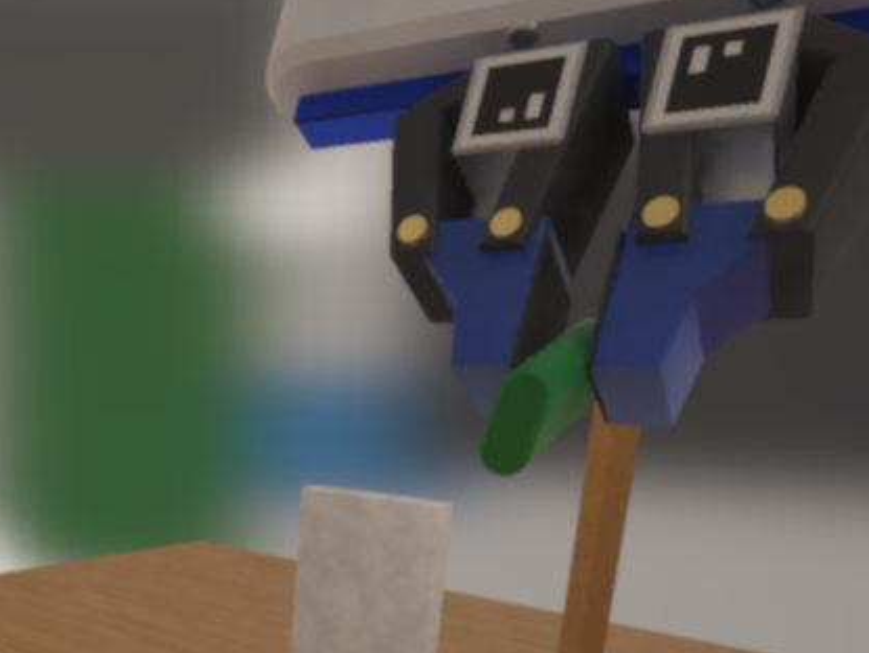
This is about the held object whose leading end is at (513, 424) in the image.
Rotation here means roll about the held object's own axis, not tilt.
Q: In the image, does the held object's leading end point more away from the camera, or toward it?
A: Toward
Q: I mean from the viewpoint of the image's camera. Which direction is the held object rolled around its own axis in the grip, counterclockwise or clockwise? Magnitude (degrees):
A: 17.5° clockwise
